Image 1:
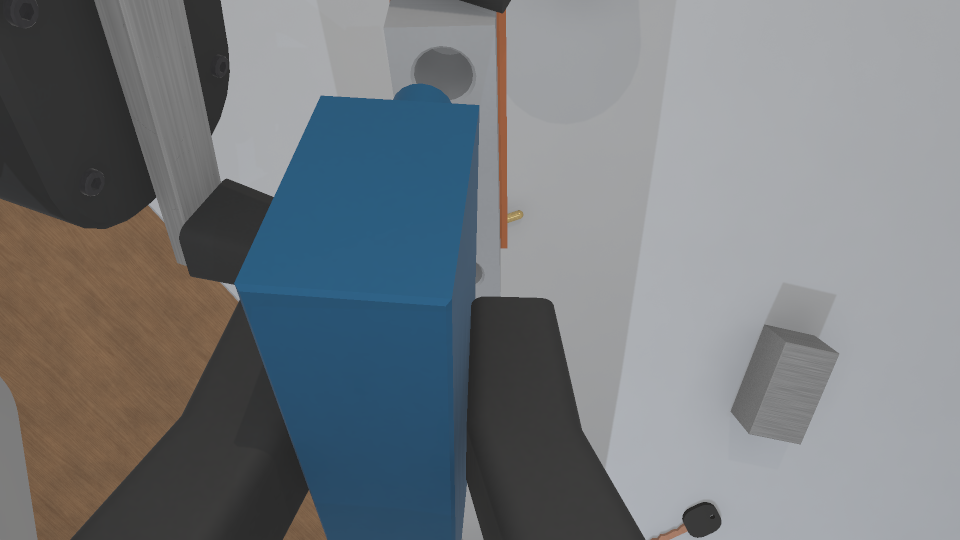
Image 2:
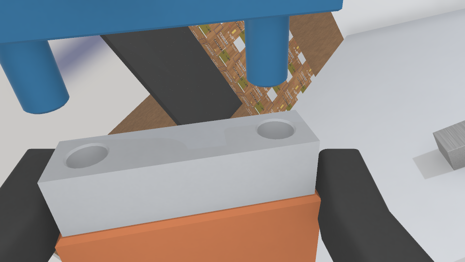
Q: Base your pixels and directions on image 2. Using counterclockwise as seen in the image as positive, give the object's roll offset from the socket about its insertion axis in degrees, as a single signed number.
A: -3
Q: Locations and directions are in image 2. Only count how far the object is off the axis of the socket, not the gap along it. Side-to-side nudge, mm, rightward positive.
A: 3.2 mm
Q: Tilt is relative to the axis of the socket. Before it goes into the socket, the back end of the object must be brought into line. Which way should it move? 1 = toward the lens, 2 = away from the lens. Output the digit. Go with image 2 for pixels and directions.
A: 2
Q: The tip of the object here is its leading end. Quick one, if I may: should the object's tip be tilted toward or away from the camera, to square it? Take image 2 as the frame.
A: Toward
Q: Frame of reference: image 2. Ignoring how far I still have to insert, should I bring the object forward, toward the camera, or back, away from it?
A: I should bring it back.
